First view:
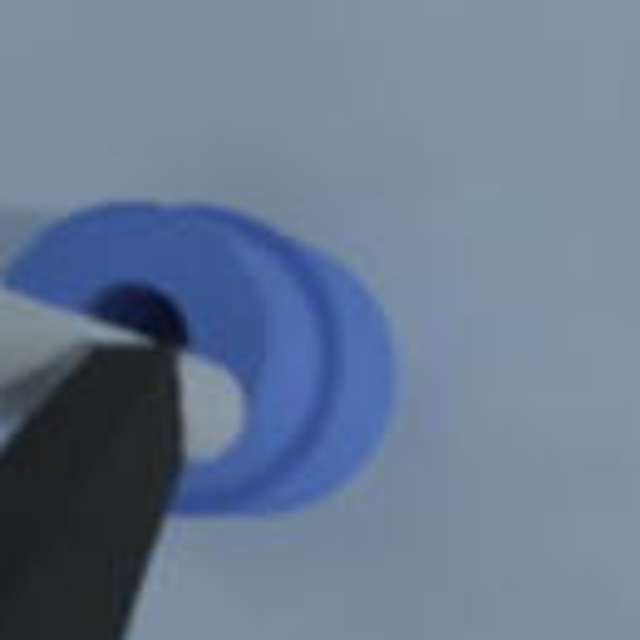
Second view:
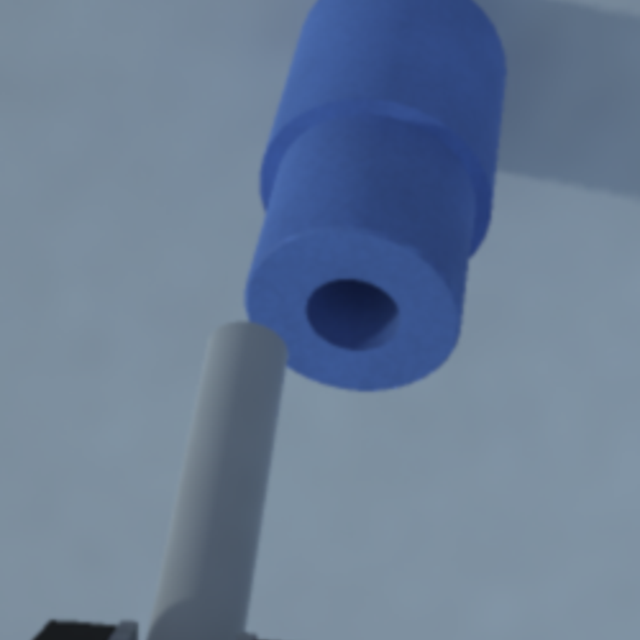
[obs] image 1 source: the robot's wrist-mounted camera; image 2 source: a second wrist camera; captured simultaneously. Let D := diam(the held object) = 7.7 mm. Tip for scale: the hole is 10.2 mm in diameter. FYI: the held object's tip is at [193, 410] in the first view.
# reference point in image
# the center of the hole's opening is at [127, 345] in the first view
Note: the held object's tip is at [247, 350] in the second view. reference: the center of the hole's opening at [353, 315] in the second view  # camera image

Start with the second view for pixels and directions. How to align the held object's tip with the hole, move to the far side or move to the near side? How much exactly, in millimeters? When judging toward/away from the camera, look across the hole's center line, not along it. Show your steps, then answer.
The second view: tip at [247, 350], hole at [353, 315]
The first view: tip at [193, 410], hole at [127, 345]
Let g be the gap along the axis, d the offset away from the second view's camera, and s the offset to the right in the second view
s ≈ -9.5 mm
In the second view it looks 5.5 mm out along the axis: 0.66 g + 0.75 d + 0.03 s = 5.5
In the first view it looks 3.6 mm across the axis (down is positive): -1.0 d + 0.03 s = 3.6
Solving: g = 13.2 mm, d = -3.9 mm
Final answer: Far side, 3.9 mm
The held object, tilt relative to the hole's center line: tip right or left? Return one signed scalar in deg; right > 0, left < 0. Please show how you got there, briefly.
Tip at [247, 350]
30 mm back along its center line: [203, 598]
If it were straight, that would be at [183, 588]
The difference has a component of 21.1 px right
At about 12.27 px/mm, that's 21.1 / 12.27 = 1.7 mm
Its back end leans asin(1.7 / 30) = 3° that way, so its tip points left
Final answer: -3
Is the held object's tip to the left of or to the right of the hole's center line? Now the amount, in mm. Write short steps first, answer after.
Tip at [247, 350], hole at [353, 315]
Gap along the axis ≈ 13.1 mm
Pushed straight in, it lands at [270, 266]
Its miss has a component of 91.9 px left
Scale that way ≈ 9.65 px/mm
Offset = 91.9 / 9.65 = 9.5 mm
Final answer: Left, 9.5 mm
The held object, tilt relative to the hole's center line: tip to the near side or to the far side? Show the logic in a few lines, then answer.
If it were straight, the held object would be seen about 44° from end-on
It's seen about 45° from end-on
Its back end leans 45 - 44 = 1° to the far side, so its tip points to the near side
Final answer: Near side
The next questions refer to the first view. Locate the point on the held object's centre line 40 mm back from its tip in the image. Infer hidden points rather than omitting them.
[11, 359]
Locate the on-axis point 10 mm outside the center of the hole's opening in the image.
[94, 337]
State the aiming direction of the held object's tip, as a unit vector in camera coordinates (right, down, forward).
[0.11, 0.15, 0.98]
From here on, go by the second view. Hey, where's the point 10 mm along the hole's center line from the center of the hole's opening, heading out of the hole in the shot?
[340, 378]
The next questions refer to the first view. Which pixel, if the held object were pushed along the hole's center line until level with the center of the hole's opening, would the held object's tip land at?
[231, 416]
